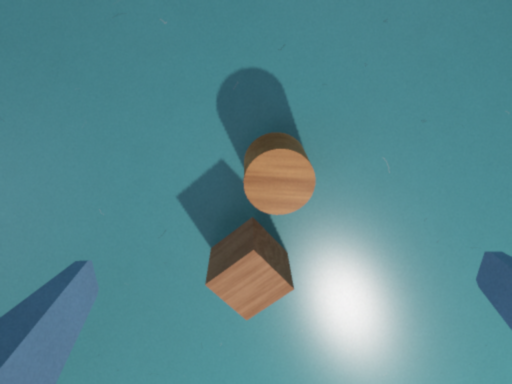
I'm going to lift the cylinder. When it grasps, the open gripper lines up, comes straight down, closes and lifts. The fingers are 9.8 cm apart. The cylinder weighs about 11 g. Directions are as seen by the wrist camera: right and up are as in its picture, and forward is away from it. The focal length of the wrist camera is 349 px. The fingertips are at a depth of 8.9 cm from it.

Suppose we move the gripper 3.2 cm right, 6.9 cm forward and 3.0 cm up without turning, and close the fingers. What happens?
It's held firmly, and lifts cleanly.

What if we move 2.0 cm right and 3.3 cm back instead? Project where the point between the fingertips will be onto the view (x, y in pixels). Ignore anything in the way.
(438, 316)

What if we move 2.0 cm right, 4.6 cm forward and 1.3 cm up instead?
(329, 210)

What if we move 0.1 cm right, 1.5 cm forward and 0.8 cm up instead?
(289, 233)
